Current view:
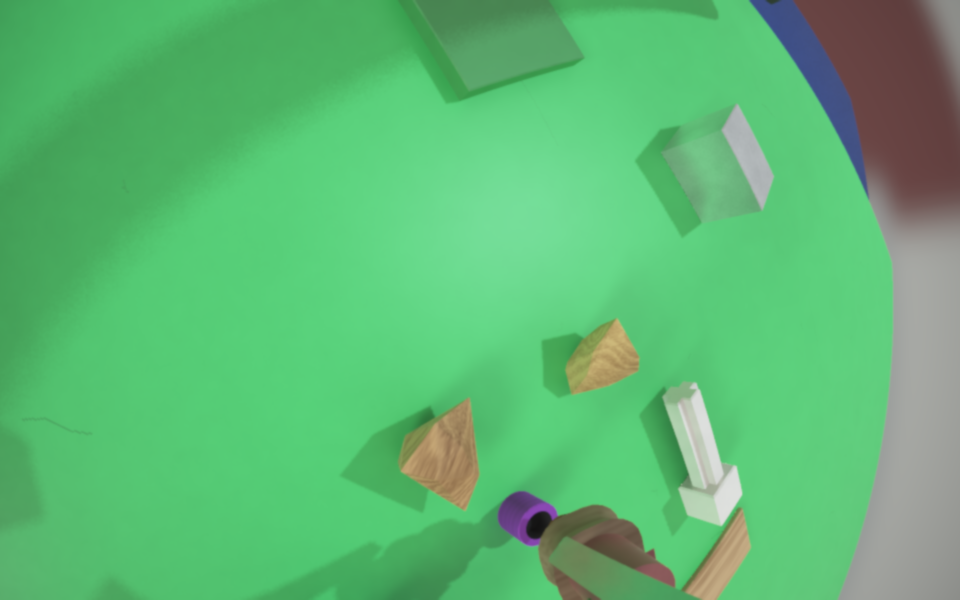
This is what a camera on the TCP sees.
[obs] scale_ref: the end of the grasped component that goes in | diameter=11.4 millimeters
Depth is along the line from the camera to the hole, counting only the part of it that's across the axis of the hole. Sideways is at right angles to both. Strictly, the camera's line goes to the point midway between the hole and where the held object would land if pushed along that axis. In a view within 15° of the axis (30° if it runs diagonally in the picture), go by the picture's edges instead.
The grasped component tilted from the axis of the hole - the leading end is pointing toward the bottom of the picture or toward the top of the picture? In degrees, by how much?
7° up
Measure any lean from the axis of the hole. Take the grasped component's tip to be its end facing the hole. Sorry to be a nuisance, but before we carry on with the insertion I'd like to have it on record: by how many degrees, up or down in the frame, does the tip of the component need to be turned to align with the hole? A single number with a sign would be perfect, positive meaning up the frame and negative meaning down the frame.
-7°
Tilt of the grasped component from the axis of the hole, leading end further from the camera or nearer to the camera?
further
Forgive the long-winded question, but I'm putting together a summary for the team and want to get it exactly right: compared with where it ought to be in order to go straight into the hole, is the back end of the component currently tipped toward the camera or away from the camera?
Toward
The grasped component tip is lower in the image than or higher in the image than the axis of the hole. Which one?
higher
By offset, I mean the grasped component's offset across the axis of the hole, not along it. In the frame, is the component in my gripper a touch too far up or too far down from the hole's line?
up
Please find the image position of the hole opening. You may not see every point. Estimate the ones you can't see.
[539, 525]
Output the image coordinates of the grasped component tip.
[562, 528]
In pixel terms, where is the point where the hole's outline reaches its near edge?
[529, 519]
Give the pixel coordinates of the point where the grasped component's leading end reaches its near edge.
[551, 521]
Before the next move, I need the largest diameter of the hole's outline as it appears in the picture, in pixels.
31
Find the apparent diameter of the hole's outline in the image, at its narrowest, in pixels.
22
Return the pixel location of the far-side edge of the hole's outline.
[548, 530]
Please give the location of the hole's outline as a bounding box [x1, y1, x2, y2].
[526, 511, 552, 539]
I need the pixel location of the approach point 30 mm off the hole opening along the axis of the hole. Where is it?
[594, 557]
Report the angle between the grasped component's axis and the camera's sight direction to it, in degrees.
31
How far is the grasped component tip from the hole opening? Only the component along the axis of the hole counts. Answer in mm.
12.5 mm
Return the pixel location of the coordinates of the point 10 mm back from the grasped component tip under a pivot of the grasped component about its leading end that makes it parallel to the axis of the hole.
[581, 539]
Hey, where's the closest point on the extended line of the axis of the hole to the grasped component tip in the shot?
[560, 538]
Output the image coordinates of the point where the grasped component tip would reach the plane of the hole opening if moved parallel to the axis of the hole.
[541, 516]
